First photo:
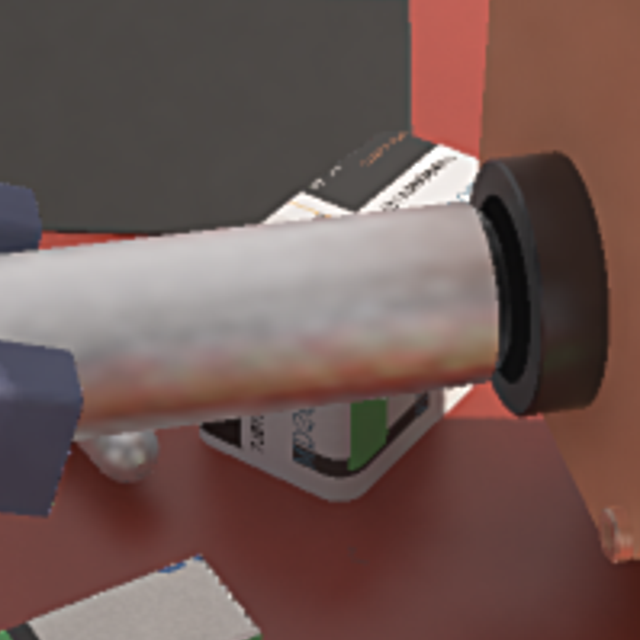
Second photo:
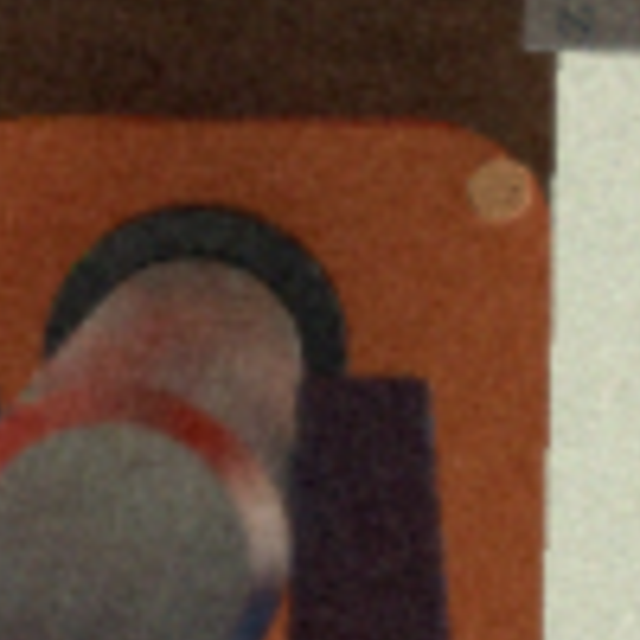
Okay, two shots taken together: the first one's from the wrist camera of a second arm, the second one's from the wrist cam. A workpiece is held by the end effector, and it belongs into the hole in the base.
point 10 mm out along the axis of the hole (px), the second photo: (188, 378)
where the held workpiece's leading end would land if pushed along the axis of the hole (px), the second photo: (194, 364)
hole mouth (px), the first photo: (501, 290)
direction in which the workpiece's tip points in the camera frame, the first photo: [0.96, -0.17, 0.22]
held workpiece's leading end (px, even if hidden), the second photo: (193, 366)
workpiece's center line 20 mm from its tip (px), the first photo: (313, 313)
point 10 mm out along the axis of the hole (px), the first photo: (414, 301)
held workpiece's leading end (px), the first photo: (489, 291)
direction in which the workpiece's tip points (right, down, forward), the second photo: [0.00, -0.20, 0.98]

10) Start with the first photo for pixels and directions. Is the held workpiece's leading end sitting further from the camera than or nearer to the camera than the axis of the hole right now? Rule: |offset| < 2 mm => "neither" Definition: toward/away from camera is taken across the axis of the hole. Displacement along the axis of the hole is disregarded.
neither
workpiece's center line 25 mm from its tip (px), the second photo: (174, 411)
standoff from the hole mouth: 1.5 mm
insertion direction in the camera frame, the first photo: [0.96, -0.17, 0.22]

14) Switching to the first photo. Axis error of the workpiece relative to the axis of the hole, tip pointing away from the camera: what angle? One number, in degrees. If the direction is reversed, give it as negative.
+0.1

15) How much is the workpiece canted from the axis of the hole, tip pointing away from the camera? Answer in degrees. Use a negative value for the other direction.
+0.1
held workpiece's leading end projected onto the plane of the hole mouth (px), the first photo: (501, 289)
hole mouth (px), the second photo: (195, 362)
